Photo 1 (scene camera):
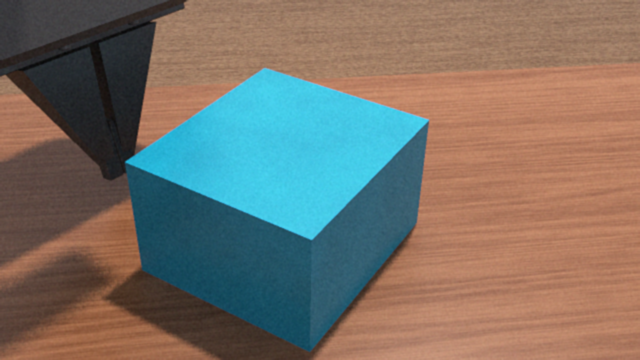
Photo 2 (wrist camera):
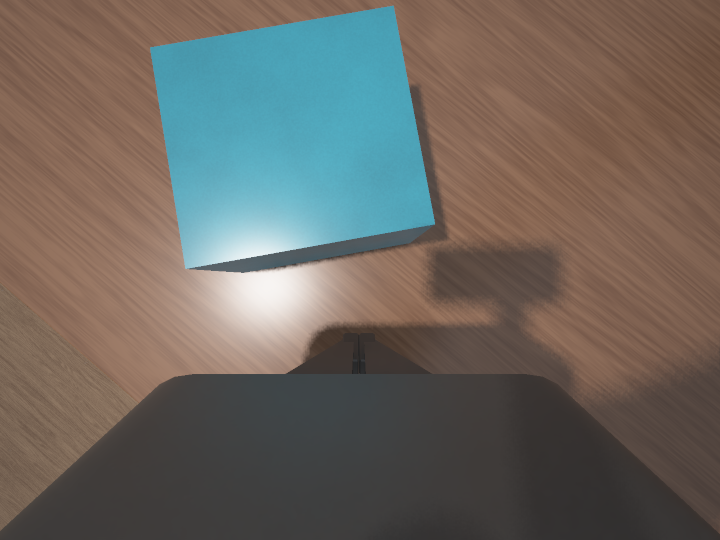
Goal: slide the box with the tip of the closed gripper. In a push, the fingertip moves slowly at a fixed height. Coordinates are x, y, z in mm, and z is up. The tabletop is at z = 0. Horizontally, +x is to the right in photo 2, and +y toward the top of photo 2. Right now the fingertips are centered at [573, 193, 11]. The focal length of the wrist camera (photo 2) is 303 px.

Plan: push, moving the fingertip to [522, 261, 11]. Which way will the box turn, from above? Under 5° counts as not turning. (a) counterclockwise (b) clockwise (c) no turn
b
